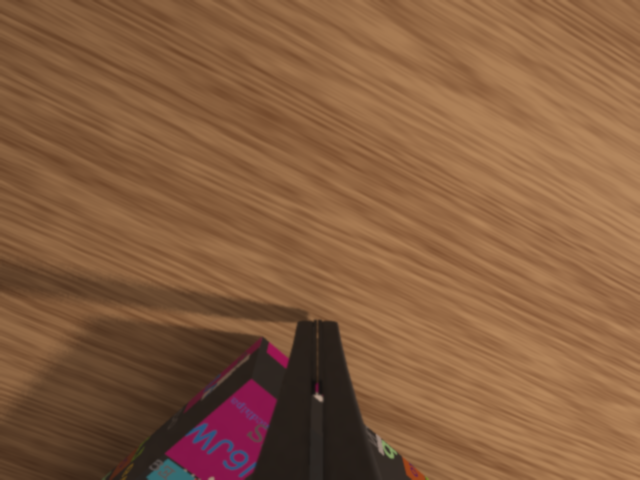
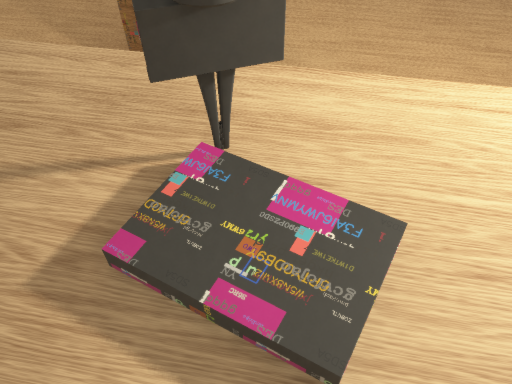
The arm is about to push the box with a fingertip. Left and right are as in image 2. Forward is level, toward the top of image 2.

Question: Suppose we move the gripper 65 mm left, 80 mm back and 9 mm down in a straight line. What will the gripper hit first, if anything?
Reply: The box
